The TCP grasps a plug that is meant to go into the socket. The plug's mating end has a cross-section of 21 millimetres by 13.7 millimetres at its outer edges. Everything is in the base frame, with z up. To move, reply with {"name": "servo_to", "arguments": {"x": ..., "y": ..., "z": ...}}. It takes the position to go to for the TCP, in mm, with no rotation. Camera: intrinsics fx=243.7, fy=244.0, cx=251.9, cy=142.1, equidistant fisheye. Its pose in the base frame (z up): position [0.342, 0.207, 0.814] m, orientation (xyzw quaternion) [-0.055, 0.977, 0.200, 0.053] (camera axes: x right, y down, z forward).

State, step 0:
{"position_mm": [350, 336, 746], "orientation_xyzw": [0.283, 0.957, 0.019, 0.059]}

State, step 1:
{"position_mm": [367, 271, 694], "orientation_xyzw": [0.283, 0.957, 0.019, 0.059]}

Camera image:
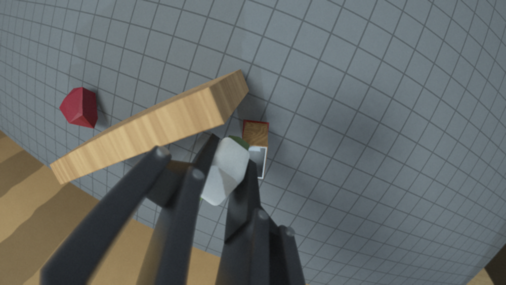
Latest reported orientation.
[0.283, 0.957, 0.019, 0.059]
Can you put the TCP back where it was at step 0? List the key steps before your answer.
Now at [367, 271, 694]
Move by [-17, 65, 52]
x: 367 - 17 = 350
y: 271 + 65 = 336
z: 694 + 52 = 746
Answer: {"name": "servo_to", "arguments": {"x": 350, "y": 336, "z": 746}}
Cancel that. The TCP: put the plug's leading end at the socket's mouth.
{"name": "servo_to", "arguments": {"x": 353, "y": 279, "z": 691}}
